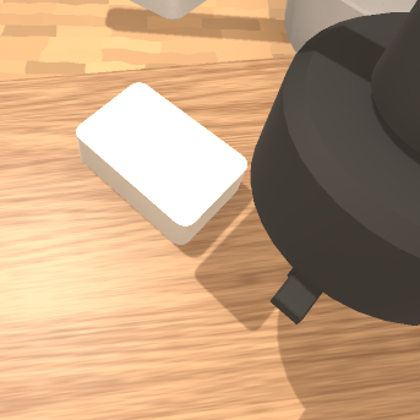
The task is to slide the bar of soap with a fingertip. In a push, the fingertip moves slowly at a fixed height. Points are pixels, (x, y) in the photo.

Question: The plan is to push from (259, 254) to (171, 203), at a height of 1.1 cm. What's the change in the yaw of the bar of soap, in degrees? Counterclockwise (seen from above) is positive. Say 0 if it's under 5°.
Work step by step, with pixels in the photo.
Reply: In the photo, it goes mostly left.
The center of mass is at (158, 158).
The push's line passes below the center of mass.
Pushing left, below the center of mass, turns it clockwise.
Answer: -9
